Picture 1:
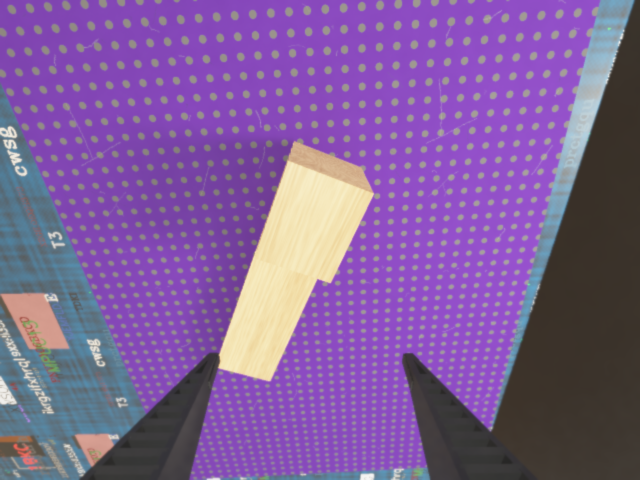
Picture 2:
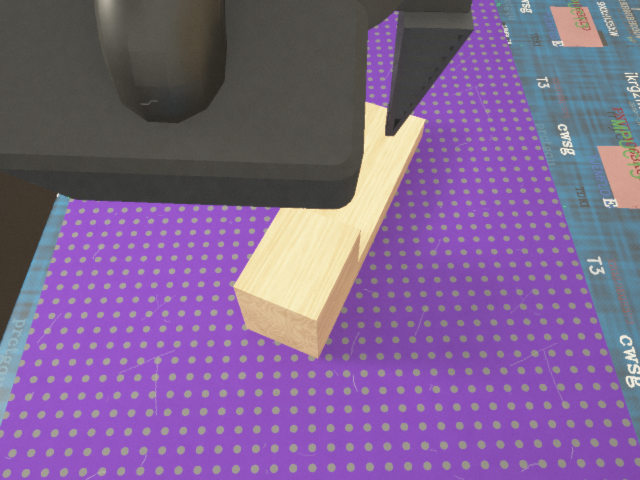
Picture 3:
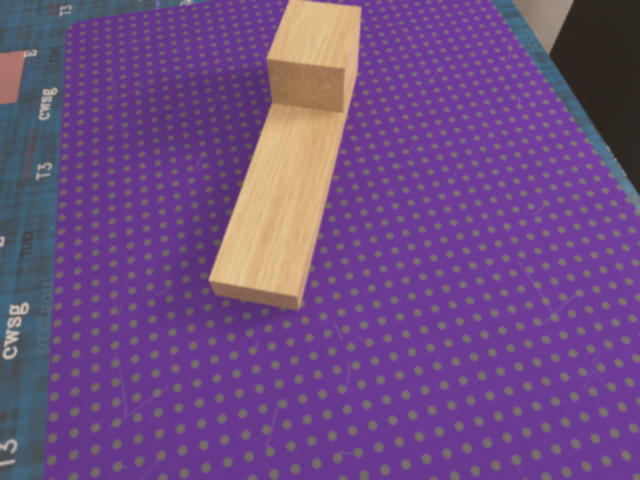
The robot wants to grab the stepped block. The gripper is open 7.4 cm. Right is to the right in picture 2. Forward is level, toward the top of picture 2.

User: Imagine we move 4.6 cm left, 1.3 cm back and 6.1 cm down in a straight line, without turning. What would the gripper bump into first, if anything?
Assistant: The stepped block
